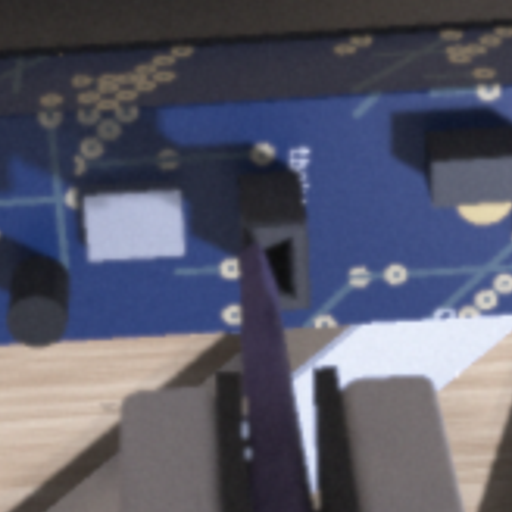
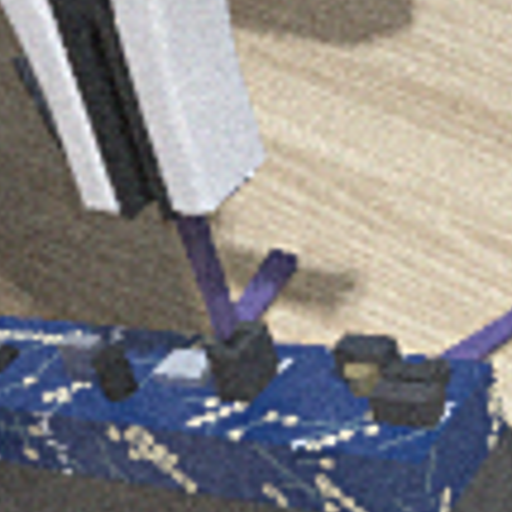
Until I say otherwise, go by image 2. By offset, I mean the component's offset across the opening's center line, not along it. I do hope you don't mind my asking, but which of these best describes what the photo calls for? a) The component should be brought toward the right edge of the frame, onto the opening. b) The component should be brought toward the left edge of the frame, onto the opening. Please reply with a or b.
a
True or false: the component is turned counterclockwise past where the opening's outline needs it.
True
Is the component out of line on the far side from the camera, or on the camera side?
On the far side from the camera, 1.6 mm.
